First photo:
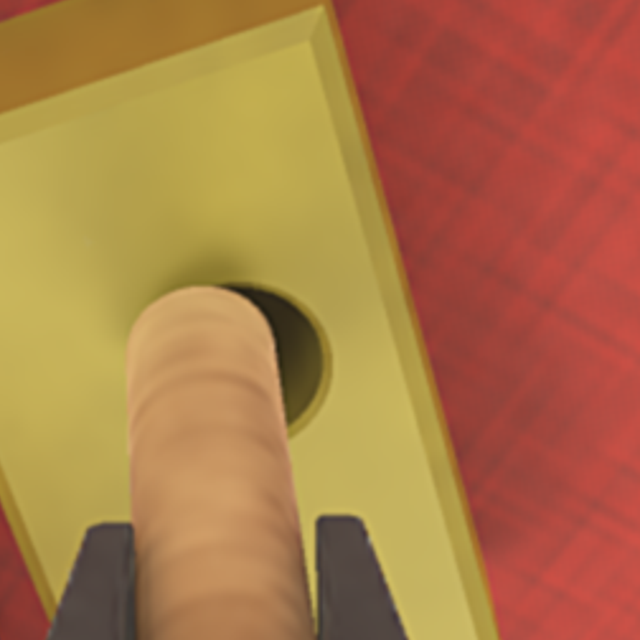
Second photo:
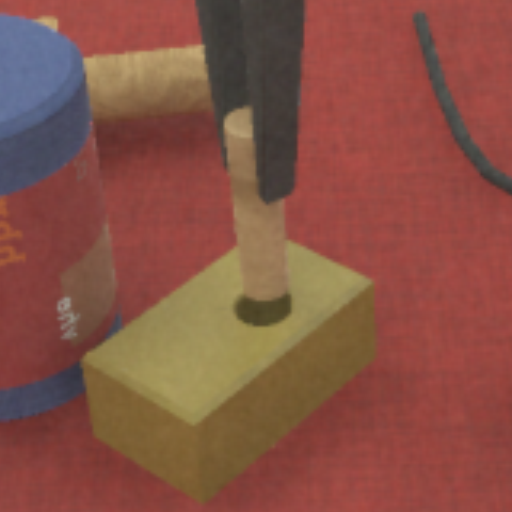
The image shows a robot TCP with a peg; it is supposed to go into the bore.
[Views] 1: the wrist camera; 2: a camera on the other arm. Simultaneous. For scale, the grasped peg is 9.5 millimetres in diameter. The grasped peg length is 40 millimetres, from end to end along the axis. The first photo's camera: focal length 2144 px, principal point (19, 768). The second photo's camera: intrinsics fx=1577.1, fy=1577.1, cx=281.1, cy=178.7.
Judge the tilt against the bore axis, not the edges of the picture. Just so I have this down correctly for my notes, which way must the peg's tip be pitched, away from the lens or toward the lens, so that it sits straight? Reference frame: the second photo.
Toward
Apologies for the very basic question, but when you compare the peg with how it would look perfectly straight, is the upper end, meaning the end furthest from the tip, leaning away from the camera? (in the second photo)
No
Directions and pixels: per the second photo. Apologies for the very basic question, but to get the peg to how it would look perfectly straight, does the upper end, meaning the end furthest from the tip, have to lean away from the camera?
Yes
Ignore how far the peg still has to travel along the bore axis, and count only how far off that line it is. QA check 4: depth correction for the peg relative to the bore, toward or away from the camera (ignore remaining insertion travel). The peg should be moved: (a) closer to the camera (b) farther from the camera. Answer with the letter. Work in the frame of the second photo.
a
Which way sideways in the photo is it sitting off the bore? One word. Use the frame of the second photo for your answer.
right
